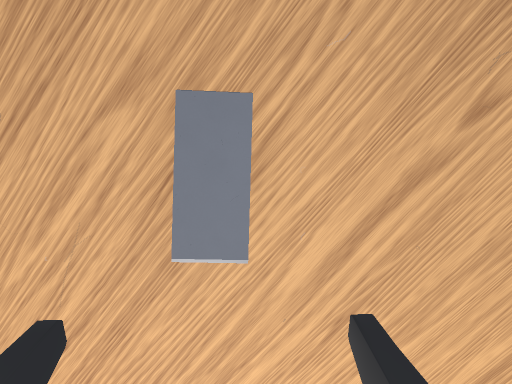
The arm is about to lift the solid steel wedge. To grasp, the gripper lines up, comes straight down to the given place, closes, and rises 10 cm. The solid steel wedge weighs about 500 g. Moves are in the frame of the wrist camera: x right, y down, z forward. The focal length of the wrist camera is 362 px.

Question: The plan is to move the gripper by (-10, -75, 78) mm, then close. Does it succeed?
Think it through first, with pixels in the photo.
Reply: Open fingertips: (125, 126) and (290, 126)
Their height above the table: 15 mm
Way in: clear.
Between the pads: nothing. They close 4 mm short of it.
Answer: No
